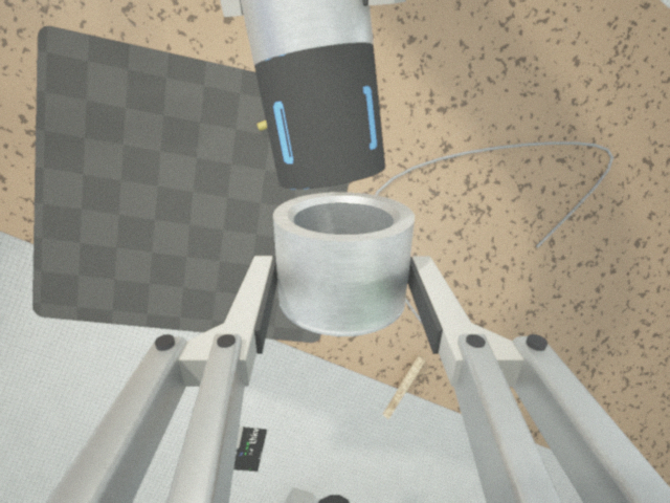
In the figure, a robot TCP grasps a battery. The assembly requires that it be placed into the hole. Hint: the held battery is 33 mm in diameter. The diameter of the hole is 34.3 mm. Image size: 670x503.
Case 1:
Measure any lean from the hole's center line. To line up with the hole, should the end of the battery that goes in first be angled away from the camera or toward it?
away
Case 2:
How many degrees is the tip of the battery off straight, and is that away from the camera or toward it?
4°, toward the camera
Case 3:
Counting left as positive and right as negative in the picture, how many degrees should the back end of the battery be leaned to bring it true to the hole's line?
-9°
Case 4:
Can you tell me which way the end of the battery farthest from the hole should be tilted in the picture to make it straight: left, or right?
Right
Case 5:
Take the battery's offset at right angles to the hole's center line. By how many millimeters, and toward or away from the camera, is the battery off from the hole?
7 mm toward the camera.
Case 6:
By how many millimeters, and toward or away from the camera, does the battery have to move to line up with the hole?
7 mm away from the camera.
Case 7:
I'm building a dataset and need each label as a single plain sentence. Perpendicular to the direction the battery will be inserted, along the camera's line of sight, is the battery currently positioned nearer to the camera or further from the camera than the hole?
It is positioned nearer to the camera.
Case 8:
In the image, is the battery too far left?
Yes
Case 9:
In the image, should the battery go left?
No
